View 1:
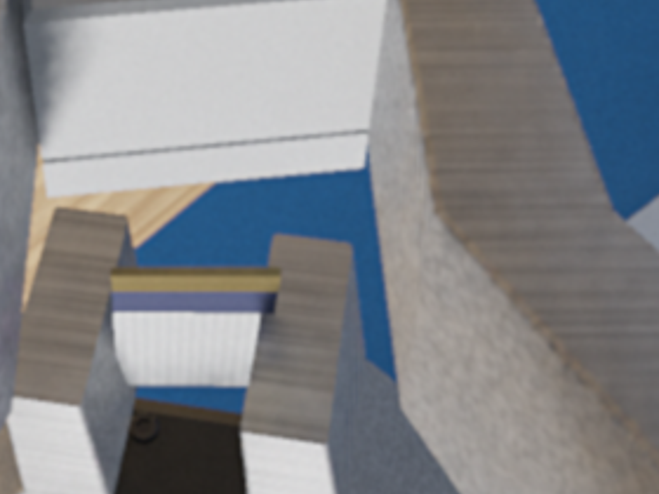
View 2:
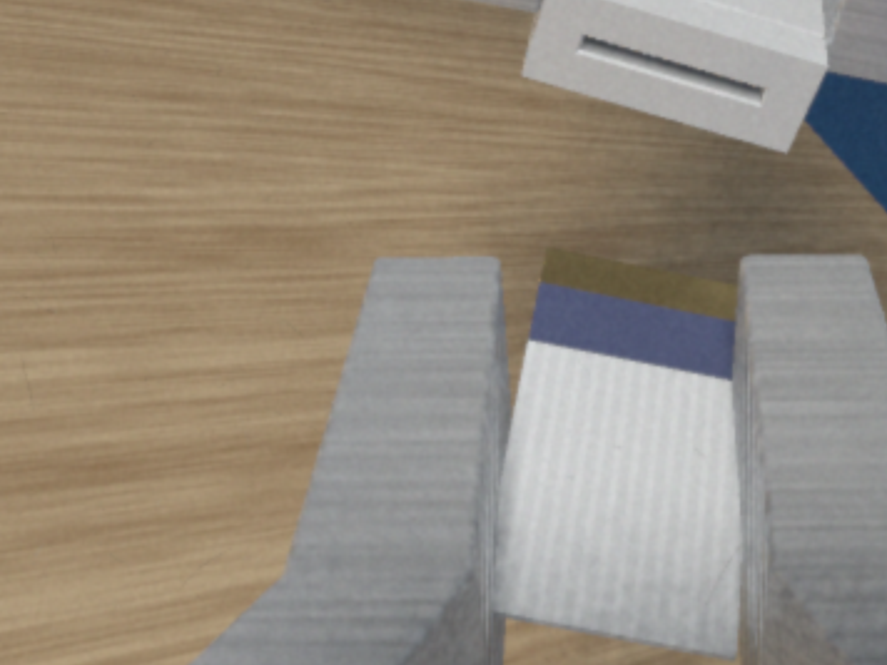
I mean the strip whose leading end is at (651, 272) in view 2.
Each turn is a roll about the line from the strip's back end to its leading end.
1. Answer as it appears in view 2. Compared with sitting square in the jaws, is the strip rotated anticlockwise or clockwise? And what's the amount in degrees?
10 degrees clockwise

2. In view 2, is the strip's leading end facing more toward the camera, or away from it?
away

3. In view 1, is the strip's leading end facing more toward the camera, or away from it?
toward

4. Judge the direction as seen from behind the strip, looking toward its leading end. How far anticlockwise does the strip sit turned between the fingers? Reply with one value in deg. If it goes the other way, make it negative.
-10

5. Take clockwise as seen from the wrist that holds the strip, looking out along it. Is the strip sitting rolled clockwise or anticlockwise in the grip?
clockwise

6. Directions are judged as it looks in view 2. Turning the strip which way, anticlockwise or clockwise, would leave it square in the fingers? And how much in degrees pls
10 degrees anticlockwise
